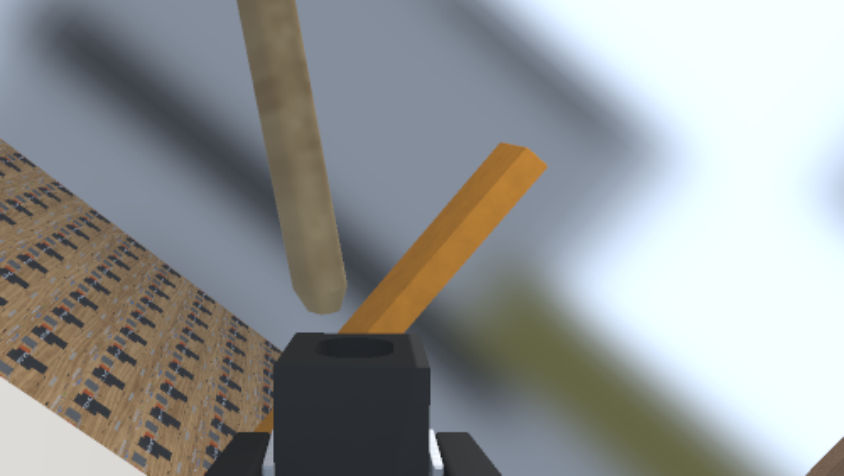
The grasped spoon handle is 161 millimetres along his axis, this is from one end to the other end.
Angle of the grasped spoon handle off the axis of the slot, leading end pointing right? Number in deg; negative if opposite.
+10

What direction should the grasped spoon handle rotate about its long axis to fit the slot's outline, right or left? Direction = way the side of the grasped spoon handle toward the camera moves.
left

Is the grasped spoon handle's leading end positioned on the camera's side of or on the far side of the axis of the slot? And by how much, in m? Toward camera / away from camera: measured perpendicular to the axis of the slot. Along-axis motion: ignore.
camera's side, 0.0125 m

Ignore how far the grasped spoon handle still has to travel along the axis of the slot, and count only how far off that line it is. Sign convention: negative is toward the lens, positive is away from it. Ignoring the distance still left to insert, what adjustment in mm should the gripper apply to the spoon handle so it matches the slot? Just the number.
12.5

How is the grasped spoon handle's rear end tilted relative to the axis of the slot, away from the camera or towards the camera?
towards

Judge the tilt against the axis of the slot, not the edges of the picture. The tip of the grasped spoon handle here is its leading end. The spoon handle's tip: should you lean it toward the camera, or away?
toward

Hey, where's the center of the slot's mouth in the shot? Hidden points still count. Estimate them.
[354, 347]

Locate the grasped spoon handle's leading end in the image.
[323, 309]

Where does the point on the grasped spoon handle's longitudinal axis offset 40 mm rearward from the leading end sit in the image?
[277, 65]

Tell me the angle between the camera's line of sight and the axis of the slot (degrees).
80°

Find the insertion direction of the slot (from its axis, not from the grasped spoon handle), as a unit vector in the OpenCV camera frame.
[0.00, 1.00, 0.09]

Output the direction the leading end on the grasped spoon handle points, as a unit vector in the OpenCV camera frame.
[0.18, 0.97, 0.17]

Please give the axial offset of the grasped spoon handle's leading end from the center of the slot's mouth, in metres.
0.0086 m

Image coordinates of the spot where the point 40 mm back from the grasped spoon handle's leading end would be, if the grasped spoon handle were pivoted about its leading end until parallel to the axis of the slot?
[323, 64]

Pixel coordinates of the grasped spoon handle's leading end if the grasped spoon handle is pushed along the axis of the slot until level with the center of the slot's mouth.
[323, 360]
